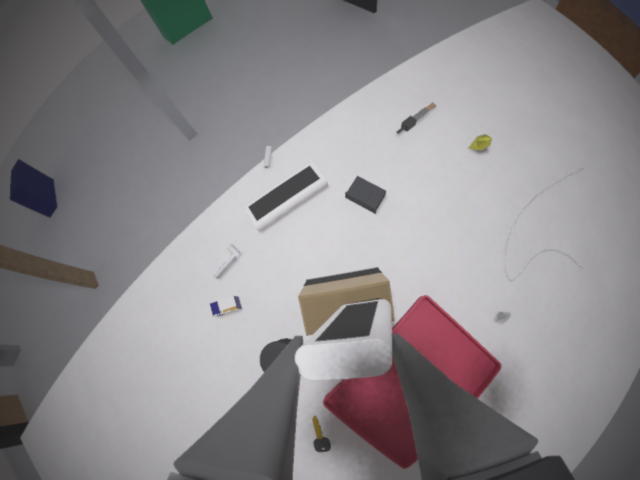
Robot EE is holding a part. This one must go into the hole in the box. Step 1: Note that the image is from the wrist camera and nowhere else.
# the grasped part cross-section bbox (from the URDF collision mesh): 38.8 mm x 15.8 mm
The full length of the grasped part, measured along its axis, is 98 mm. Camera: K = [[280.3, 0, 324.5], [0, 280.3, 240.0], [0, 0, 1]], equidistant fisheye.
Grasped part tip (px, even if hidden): (364, 312)
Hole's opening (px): (362, 311)
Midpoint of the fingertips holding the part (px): (347, 341)
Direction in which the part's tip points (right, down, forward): [0.23, 0.05, 0.97]
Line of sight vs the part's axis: 13°
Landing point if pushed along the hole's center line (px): (361, 303)
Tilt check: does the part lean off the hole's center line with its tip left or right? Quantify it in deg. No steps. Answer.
8° right
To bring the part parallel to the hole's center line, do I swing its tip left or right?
Left
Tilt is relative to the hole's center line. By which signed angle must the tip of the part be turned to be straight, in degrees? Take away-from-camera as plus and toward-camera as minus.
-9°
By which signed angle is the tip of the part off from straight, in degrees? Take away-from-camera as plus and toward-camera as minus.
+9°
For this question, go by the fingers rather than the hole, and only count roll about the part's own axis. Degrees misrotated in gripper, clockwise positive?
-9°
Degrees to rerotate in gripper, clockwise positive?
+9°
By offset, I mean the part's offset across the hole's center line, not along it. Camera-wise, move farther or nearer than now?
Farther
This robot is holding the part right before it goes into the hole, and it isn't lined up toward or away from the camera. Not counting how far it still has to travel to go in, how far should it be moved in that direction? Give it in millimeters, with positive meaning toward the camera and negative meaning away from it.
-6.9 mm
